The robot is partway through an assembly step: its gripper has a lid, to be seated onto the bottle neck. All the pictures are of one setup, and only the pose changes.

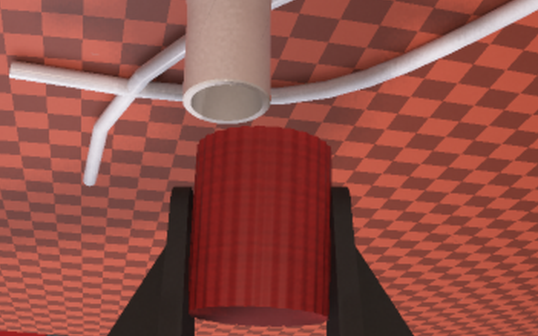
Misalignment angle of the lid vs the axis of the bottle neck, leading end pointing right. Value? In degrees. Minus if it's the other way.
2
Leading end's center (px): [264, 151]
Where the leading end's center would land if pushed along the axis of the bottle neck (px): [264, 100]

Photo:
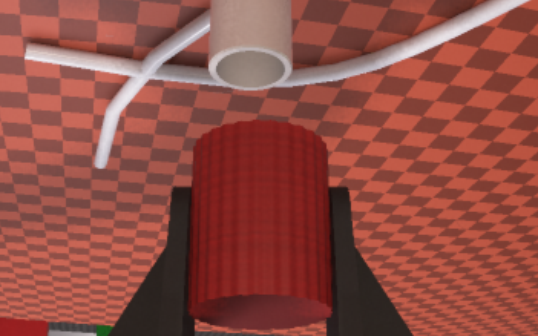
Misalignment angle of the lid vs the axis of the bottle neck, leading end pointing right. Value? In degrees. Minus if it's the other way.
0
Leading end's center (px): [260, 151]
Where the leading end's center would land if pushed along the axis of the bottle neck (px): [260, 60]

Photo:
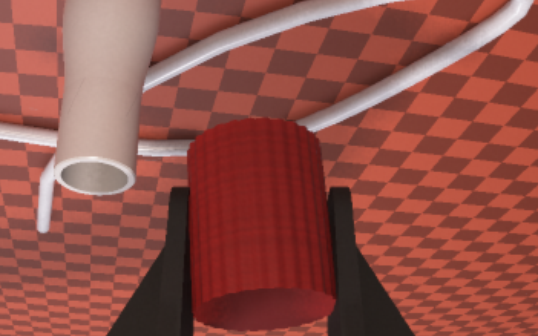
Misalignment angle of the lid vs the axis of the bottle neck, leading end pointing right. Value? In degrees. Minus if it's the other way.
-3
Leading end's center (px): [253, 152]
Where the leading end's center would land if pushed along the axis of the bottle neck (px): [253, 146]

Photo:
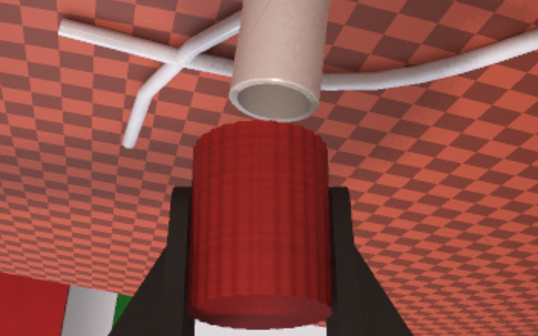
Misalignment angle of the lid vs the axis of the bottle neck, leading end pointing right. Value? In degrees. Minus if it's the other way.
-7
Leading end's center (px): [260, 151]
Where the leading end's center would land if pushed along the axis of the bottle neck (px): [266, 107]

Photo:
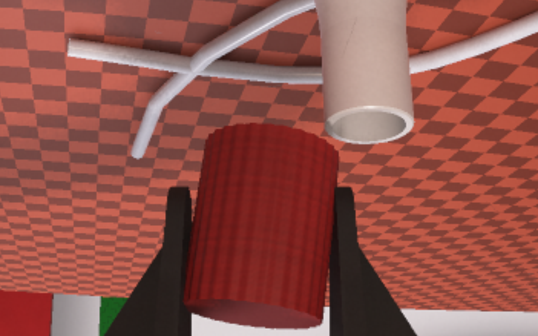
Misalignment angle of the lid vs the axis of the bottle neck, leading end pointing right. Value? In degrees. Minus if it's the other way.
7
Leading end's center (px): [272, 151]
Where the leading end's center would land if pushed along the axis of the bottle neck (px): [272, 128]
